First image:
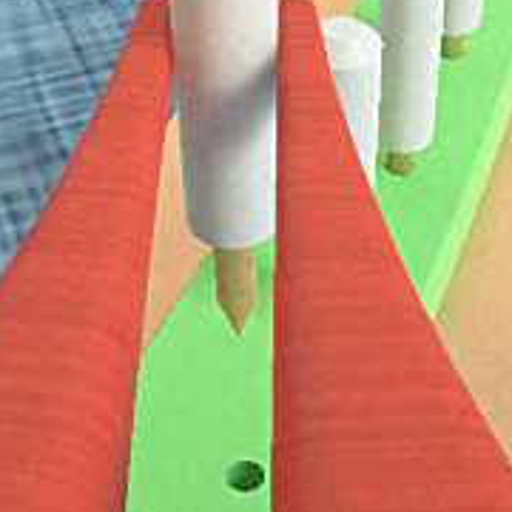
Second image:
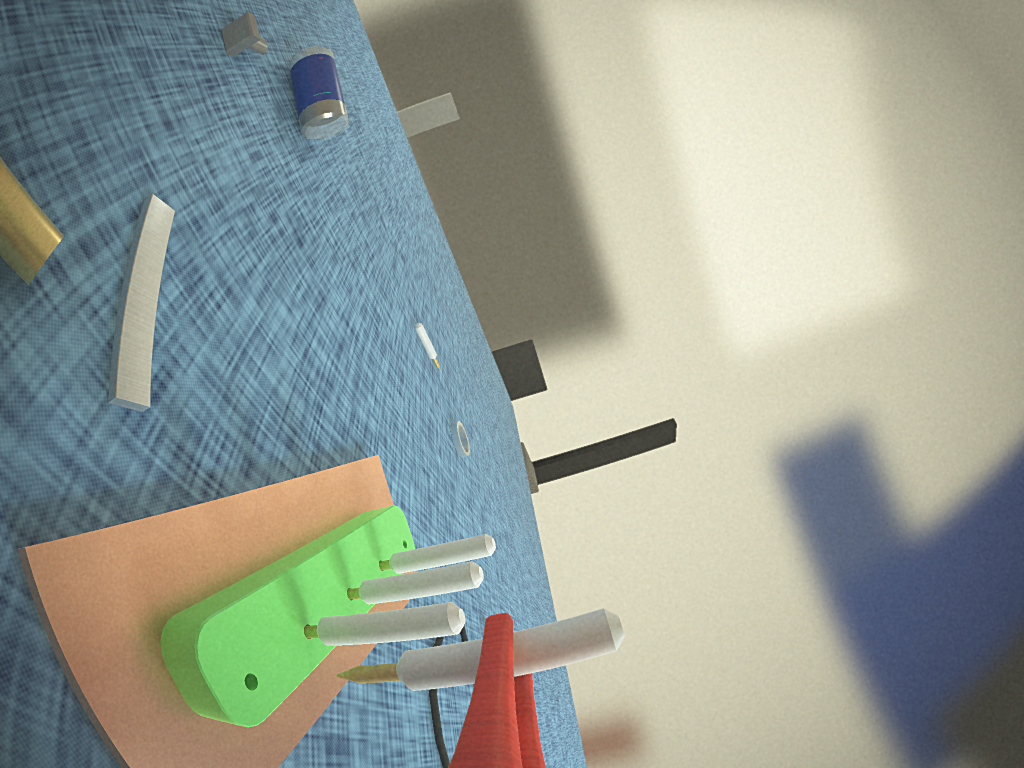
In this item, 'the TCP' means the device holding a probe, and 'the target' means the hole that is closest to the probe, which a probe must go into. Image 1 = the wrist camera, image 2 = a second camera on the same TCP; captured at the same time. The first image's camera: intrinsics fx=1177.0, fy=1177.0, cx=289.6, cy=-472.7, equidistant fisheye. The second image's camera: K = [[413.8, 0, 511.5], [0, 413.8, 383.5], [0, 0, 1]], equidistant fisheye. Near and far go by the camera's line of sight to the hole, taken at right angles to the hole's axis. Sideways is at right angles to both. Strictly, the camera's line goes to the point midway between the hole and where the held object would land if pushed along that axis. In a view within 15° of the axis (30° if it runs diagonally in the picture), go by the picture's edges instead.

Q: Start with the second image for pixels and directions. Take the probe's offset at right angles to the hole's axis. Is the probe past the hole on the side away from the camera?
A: Yes
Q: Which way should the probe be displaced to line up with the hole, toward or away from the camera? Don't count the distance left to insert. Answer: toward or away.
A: toward
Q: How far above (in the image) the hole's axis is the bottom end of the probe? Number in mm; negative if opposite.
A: 2.5
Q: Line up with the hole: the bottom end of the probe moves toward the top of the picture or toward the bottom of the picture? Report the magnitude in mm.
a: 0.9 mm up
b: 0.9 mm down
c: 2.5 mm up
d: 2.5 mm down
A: d
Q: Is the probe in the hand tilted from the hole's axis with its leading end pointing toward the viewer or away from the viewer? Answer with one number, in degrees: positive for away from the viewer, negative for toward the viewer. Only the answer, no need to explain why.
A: -1.0
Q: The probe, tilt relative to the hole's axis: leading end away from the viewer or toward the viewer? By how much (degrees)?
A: Toward, 1.0 degrees
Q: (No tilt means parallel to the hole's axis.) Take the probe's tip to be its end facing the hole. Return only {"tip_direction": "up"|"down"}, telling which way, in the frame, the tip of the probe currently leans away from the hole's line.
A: {"tip_direction": "down"}
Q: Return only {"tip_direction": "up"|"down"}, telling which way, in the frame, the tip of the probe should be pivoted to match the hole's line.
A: {"tip_direction": "up"}
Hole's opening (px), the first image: (245, 476)
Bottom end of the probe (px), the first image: (238, 332)
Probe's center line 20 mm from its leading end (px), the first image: (231, 184)
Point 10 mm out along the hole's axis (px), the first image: (242, 428)
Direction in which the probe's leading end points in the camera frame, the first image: [0.01, 0.98, 0.21]
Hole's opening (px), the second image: (251, 681)
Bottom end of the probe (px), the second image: (337, 675)
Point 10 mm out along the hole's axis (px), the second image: (283, 685)
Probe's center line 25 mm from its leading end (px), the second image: (456, 664)
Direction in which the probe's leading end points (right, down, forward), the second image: [-0.95, 0.30, 0.05]
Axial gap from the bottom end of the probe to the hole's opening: 23.0 mm
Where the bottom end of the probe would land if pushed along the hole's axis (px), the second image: (256, 671)
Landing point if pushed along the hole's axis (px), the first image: (245, 453)
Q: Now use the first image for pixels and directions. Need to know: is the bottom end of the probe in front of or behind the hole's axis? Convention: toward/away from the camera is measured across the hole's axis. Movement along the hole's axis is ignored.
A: Behind
